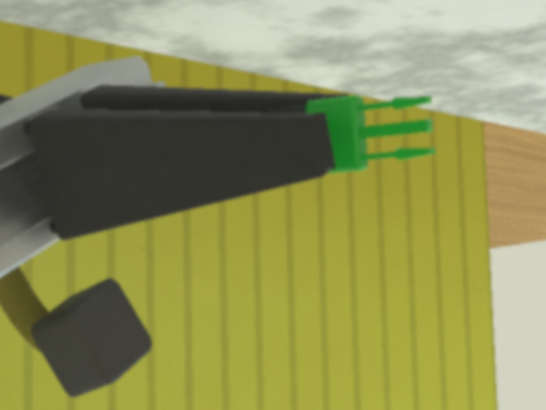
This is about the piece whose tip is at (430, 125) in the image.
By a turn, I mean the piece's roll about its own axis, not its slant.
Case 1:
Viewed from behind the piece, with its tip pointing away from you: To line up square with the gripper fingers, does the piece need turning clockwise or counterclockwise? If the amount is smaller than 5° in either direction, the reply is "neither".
Clockwise
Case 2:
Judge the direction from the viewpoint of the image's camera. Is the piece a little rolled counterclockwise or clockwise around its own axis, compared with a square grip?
Clockwise
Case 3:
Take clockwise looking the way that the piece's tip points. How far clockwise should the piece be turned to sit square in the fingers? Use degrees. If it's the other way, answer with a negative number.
+15.6
